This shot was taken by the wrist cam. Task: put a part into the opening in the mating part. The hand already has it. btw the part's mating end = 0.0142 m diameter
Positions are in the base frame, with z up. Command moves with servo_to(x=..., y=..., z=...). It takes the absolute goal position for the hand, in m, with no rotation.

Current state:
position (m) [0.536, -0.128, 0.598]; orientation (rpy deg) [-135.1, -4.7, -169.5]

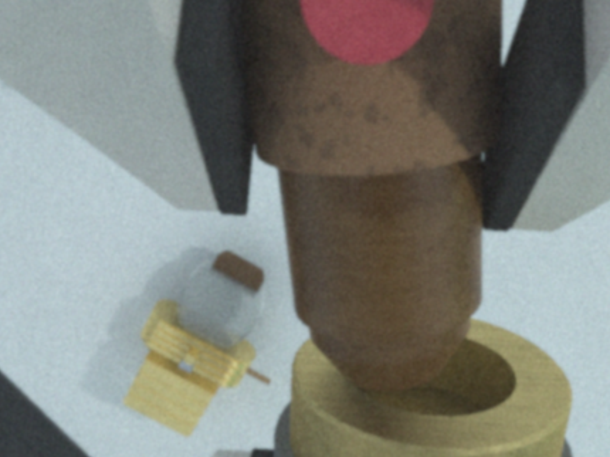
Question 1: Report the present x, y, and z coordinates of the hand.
[0.536, -0.128, 0.598]
